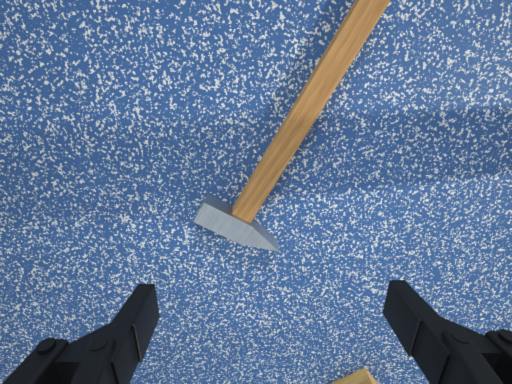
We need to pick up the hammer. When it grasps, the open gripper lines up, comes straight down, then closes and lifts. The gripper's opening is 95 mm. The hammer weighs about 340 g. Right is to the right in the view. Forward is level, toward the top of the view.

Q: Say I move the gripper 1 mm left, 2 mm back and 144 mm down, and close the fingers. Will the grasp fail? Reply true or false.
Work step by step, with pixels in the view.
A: Open fingertips: [205, 186] and [309, 186]
Their height above the table: 22 mm
Way in: clear.
Between the pads: nothing. They close 5 mm short of it.
Answer: true

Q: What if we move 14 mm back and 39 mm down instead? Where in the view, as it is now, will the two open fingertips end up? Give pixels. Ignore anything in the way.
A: [182, 269] and [348, 267]

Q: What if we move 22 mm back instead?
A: [164, 340] and [377, 336]

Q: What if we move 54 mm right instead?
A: [288, 297] and [510, 294]
